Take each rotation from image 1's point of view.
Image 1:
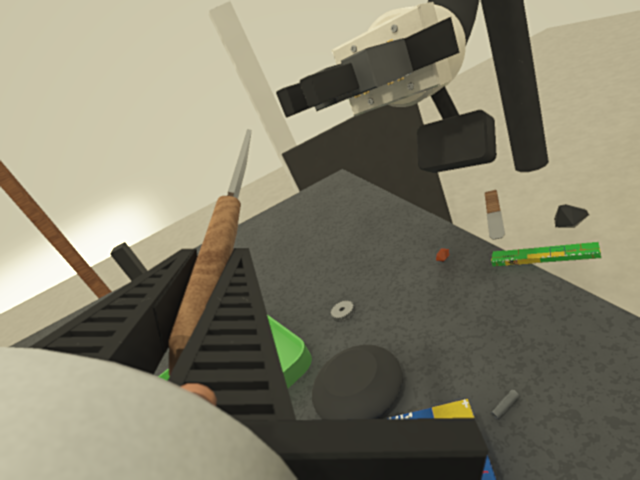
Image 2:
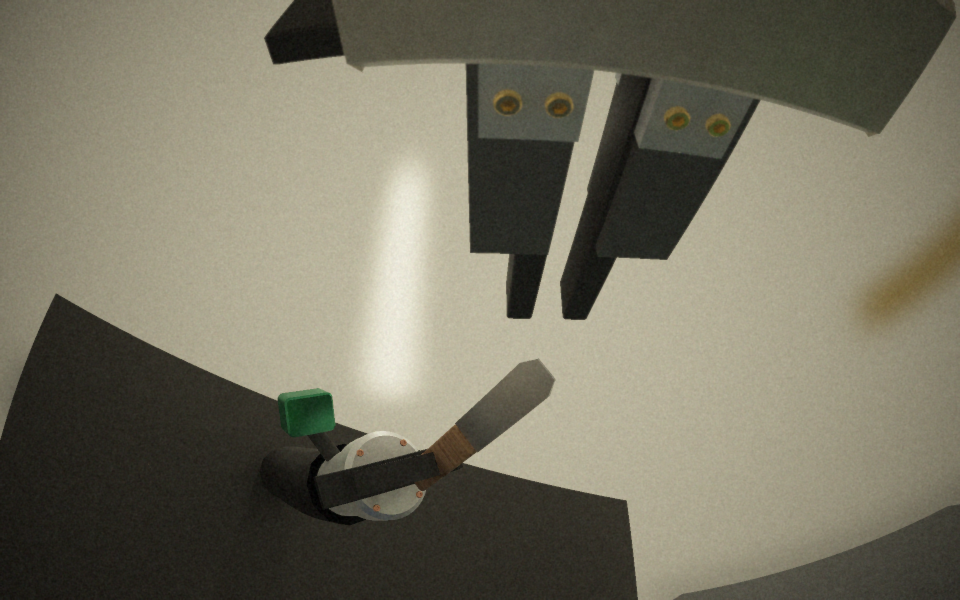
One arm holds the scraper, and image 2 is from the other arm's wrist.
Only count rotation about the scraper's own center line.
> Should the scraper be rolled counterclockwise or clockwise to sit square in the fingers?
Counterclockwise
